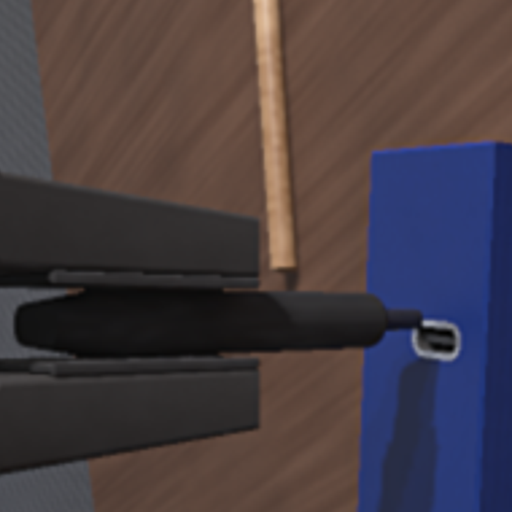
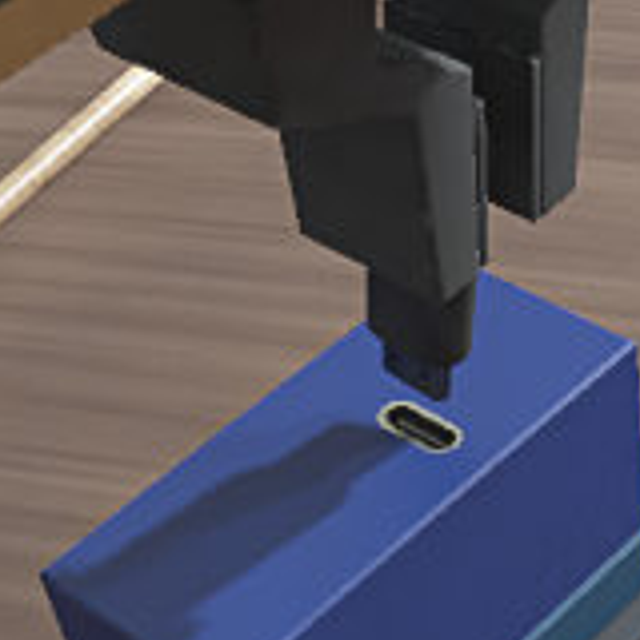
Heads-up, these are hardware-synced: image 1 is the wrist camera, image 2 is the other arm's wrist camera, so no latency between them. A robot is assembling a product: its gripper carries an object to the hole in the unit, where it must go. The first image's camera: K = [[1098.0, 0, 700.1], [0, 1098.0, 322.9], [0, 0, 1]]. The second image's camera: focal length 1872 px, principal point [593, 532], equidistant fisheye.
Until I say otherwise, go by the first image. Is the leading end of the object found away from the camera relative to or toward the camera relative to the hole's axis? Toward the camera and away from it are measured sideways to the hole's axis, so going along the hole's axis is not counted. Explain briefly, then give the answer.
The first image: tip at [400, 319], hole at [436, 339]
The second image: tip at [416, 380], hole at [419, 427]
Let g be the gap along the axis, d the offset away from the first image's camera, and s the offset downward in the first image
s ≈ -2.4 mm
In the first image it looks 4.2 mm out along the axis: 0.84 g + 0.54 d + 0.01 s = 4.2
In the second image it looks 0.5 mm across the axis (right is positive): -0.69 d - 0.72 s = 0.5
Solving: g = 3.9 mm, d = 1.8 mm
Answer: away

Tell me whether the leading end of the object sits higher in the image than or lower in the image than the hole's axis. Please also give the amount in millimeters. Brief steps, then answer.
Tip at [400, 319], hole at [436, 339]
Gap along the axis ≈ 3.8 mm
Pushed straight in, it lands at [427, 320]
Its miss has a component of 19.8 px up in the image
Scale that way ≈ 8.24 px/mm
Offset = 19.8 / 8.24 = 2.4 mm
Answer: higher, 2.4 mm

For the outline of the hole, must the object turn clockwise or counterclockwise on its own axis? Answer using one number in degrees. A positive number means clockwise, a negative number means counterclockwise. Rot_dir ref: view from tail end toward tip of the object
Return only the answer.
4

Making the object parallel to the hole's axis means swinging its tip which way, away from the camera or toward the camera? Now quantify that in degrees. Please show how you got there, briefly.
If it were straight, the object would be seen about 59° from end-on
It's seen about 47° from end-on
Its tail end leans 59 - 47 = 12° toward the camera, so its tip points away from the camera
Answer: toward, 12°

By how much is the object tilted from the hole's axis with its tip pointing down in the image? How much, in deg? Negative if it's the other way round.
-1

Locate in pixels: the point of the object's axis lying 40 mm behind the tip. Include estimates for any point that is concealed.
[59, 324]

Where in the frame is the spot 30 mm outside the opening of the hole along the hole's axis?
[179, 341]

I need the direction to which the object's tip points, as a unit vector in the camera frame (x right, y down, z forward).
[0.52, -0.01, 0.85]

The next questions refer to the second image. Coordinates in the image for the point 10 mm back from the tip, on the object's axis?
[419, 315]

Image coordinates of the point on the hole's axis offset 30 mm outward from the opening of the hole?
[379, 190]

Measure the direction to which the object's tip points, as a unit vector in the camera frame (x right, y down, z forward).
[-0.10, 0.58, 0.81]

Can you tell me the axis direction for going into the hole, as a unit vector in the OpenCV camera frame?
[0.06, 0.69, 0.72]

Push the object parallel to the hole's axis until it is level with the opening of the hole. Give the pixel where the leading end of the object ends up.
[420, 407]
